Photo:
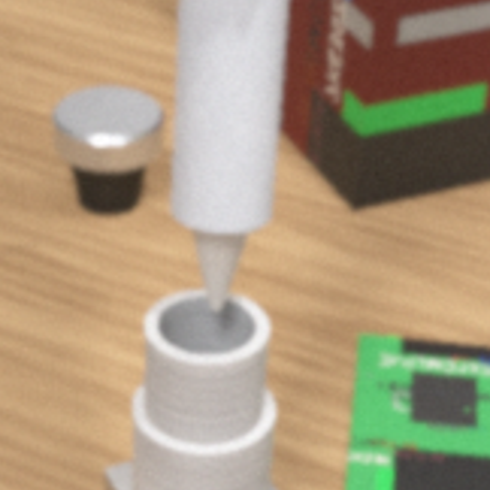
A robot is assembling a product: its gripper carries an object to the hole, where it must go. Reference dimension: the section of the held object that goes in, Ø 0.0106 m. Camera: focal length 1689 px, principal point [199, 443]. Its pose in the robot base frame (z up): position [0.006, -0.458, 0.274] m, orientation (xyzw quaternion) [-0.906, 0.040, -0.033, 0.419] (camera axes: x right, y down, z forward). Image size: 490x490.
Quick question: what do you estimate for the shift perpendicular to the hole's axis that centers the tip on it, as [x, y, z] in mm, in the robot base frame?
[-1.6, -1.4, 0.0]
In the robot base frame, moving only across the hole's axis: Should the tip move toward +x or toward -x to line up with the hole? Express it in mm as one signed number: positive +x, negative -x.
-1.6
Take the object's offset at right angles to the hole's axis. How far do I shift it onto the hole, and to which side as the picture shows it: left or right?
1.4 mm to the left
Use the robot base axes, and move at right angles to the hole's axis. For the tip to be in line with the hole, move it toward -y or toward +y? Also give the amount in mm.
1.4 mm -y
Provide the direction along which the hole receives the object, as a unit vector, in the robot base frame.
[0.00, 0.00, -1.00]
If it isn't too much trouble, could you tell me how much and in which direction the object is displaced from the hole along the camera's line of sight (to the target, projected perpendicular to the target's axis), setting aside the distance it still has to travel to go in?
1.6 mm away from the camera
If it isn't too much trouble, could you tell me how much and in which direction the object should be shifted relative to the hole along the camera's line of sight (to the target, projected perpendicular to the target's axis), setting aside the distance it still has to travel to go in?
1.6 mm toward the camera
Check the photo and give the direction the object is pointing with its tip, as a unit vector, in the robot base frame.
[-0.03, -0.14, -0.99]
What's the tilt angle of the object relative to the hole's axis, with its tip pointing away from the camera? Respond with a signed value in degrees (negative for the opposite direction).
-8
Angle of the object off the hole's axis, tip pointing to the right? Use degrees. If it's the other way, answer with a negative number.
-1
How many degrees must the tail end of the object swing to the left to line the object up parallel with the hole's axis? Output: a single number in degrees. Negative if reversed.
1
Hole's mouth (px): [207, 325]
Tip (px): [215, 307]
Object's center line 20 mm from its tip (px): [222, 195]
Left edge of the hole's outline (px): [157, 323]
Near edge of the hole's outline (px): [205, 355]
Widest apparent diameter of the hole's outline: 100 px
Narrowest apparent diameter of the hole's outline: 59 px
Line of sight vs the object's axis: 63°
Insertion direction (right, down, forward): [-0.03, 0.76, 0.65]
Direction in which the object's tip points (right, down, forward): [-0.05, 0.85, 0.53]
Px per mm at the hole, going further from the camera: 3.6
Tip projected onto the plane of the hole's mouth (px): [215, 320]
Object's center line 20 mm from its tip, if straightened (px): [220, 204]
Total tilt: 8°
